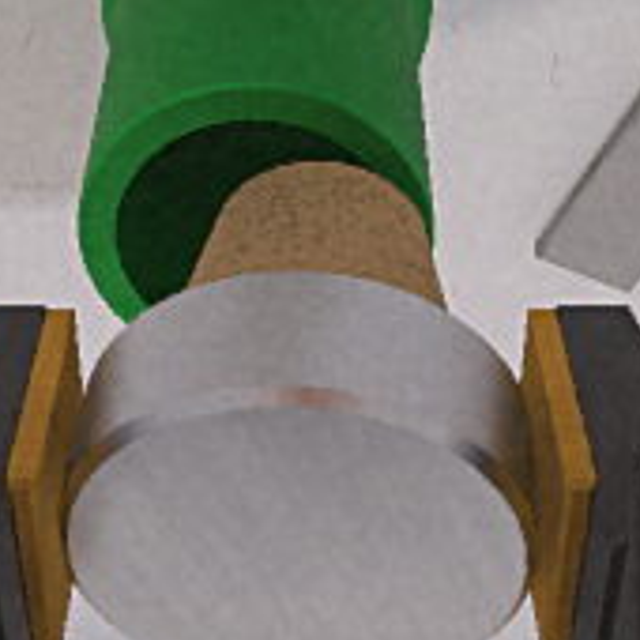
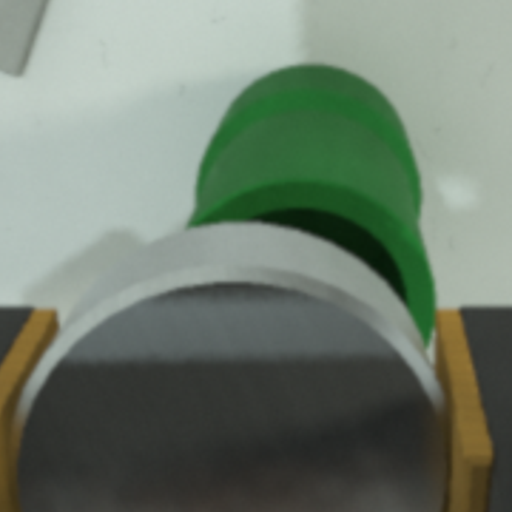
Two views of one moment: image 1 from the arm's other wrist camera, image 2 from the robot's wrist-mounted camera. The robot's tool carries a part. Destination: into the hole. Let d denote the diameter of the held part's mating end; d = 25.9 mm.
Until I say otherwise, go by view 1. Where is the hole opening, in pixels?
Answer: (256, 241)
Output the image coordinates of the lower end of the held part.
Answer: (320, 248)
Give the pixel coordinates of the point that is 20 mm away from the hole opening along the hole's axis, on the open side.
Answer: (249, 386)
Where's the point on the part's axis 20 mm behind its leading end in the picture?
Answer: (308, 404)
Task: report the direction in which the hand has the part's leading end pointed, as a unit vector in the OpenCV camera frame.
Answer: [0.06, -0.72, 0.69]
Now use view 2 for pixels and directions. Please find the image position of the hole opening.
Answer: (300, 310)
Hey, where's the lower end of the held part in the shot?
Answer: (249, 313)
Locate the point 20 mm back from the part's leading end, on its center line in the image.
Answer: (243, 388)
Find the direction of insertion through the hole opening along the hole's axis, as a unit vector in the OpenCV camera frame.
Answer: [-0.01, -0.31, 0.95]
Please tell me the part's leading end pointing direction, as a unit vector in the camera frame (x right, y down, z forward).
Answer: [-0.06, -0.26, 0.96]
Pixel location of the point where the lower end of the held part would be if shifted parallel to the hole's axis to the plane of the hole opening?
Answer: (250, 309)
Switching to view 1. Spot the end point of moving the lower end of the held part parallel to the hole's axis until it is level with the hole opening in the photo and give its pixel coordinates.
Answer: (320, 242)
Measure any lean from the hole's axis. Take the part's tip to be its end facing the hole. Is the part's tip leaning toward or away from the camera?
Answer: It's leaning toward the camera.
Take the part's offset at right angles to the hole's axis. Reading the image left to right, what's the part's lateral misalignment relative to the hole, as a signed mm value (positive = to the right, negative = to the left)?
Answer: +6.0 mm
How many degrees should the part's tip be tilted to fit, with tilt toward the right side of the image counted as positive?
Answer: -3°
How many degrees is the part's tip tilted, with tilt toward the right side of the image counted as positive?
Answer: 3°
